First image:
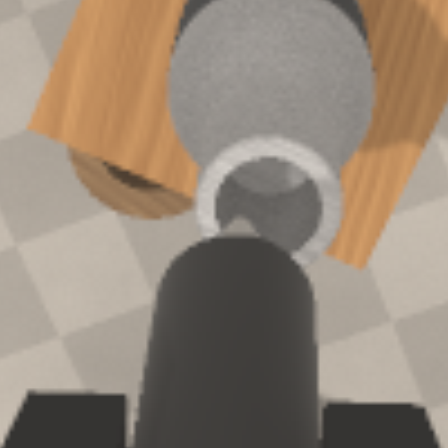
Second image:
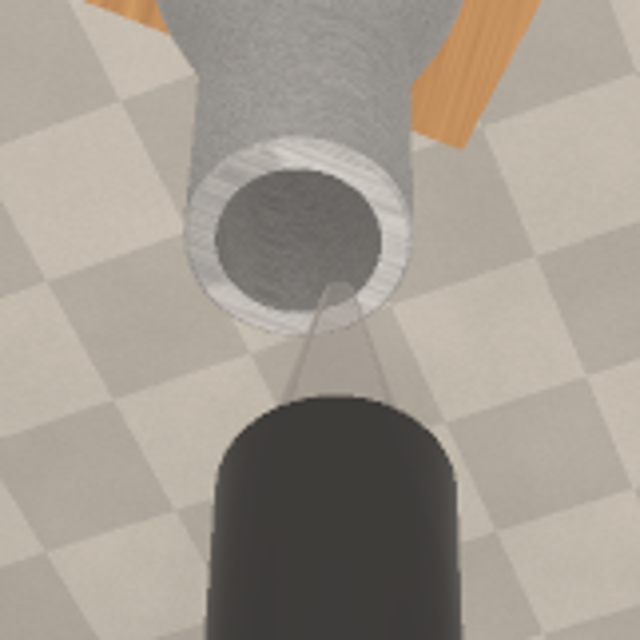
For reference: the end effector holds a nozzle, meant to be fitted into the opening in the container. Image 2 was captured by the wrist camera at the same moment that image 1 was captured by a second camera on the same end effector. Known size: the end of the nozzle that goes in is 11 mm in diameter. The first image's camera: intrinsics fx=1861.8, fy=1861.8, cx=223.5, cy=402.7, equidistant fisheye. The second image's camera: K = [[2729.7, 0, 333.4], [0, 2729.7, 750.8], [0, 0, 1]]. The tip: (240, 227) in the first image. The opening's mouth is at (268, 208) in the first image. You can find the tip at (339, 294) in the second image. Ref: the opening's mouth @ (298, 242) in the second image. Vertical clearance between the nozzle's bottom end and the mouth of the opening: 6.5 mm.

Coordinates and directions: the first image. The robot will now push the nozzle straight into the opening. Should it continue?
Not yet. Shift the nozzle 3 mm to the right. Then slide it straight in.
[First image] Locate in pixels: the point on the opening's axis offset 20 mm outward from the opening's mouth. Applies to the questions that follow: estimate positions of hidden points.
(267, 274)
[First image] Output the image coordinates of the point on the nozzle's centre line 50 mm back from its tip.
(227, 436)
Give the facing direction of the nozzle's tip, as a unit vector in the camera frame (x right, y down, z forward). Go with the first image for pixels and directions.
[0.03, -0.43, 0.90]
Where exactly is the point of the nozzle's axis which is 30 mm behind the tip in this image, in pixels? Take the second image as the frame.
(334, 565)
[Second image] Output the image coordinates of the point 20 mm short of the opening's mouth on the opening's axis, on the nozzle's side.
(292, 406)
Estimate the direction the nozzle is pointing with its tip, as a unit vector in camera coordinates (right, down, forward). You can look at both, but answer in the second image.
[0.01, -0.67, 0.74]
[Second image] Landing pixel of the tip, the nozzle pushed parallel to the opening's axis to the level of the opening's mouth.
(340, 244)
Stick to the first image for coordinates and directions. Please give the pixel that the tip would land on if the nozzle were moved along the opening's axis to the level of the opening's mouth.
(241, 206)
